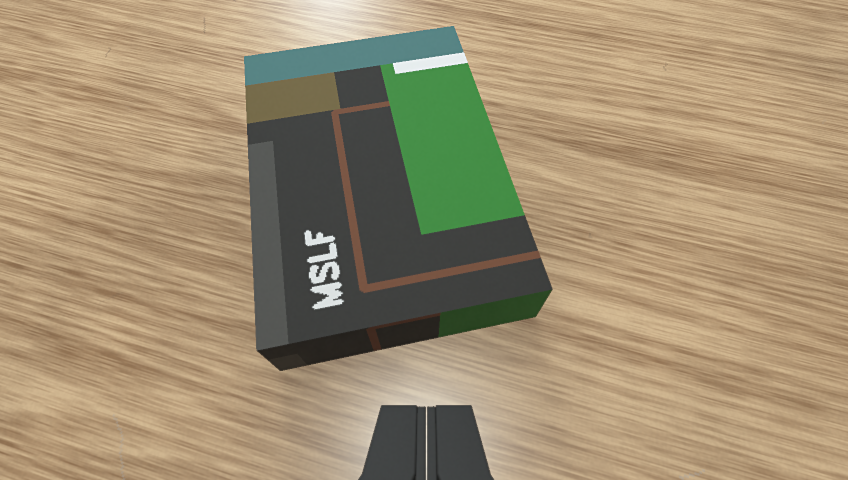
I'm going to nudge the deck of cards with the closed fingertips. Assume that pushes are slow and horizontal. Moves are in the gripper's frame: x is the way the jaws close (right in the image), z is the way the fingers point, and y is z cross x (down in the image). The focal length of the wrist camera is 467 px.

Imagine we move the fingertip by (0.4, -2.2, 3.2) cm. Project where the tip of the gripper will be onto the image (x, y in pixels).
(441, 269)

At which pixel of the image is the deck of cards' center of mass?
(378, 176)

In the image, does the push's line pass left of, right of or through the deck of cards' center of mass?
Right of it

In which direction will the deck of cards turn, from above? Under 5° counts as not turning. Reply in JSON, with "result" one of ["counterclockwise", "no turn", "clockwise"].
{"result": "counterclockwise"}

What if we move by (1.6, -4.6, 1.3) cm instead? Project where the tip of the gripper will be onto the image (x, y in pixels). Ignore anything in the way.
(507, 214)

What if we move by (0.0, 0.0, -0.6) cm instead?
(426, 458)

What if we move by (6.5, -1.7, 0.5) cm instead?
(738, 357)

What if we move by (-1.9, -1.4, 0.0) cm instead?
(332, 381)
